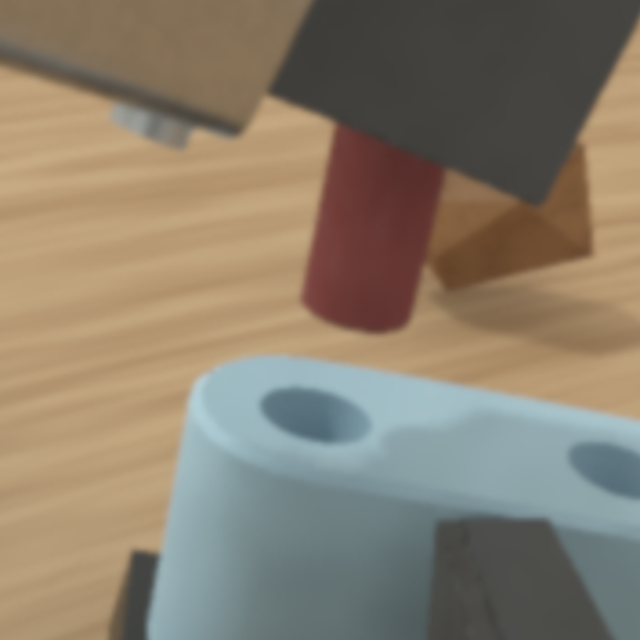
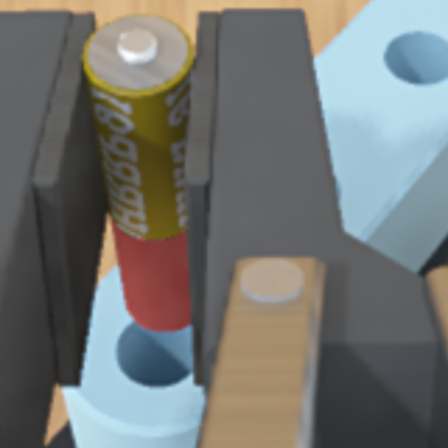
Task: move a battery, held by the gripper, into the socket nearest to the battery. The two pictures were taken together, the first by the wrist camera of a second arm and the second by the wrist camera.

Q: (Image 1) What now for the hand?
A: Shift the battery 1.3 mm left and 1.3 mm farther from the camera. Then guide it straight in.
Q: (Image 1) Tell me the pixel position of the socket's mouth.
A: (316, 414)
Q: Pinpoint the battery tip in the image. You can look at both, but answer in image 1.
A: (355, 310)
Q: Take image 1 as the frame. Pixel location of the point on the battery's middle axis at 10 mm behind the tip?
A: (376, 213)
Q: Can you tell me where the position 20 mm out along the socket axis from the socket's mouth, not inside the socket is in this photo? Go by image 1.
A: (360, 228)
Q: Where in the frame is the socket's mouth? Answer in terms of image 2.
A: (159, 349)
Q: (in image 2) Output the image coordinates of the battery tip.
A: (167, 296)
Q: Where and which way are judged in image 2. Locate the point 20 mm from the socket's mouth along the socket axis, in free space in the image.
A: (147, 260)
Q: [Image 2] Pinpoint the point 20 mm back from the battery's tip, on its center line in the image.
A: (155, 199)
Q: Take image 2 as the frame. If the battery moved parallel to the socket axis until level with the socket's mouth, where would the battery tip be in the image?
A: (173, 349)
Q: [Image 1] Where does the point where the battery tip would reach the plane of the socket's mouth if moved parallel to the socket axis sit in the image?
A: (327, 423)
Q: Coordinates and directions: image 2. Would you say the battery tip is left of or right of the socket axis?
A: Right
